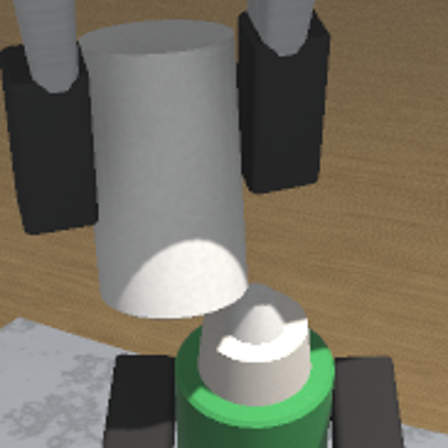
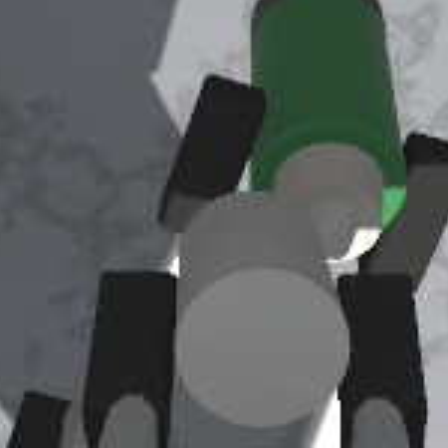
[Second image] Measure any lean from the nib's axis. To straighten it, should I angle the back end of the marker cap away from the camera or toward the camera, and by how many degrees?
Away from the camera, 20 degrees
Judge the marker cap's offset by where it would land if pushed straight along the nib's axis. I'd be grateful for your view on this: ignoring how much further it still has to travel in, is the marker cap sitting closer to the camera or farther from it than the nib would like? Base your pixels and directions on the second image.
closer
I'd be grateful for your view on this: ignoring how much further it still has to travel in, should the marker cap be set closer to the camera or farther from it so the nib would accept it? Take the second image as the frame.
farther
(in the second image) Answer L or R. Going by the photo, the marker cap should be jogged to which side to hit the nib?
R
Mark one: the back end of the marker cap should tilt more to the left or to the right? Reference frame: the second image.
left
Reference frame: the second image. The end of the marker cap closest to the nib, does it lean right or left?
It leans left.
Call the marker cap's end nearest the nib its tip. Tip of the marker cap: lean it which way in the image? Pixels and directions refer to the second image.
Right
